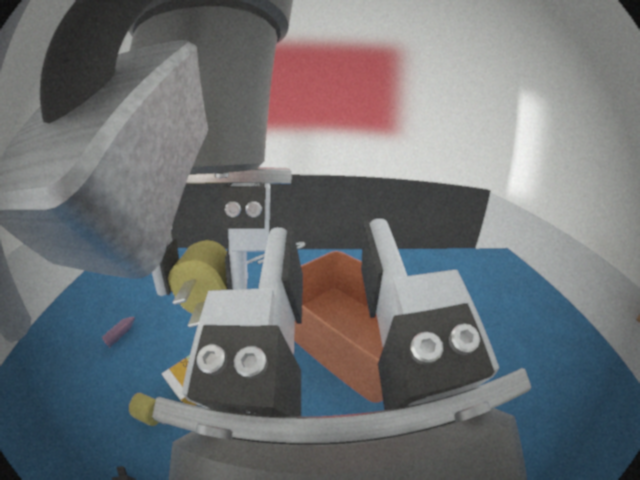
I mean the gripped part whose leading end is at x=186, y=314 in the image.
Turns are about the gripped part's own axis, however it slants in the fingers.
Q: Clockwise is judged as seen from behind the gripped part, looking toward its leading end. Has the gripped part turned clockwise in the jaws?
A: Yes
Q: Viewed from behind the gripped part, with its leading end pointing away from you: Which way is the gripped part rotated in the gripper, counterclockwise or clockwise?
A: Clockwise
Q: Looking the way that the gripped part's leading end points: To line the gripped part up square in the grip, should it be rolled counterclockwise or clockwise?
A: Counterclockwise
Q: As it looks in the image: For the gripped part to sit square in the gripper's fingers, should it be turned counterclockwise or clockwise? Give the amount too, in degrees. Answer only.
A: Clockwise, 20°
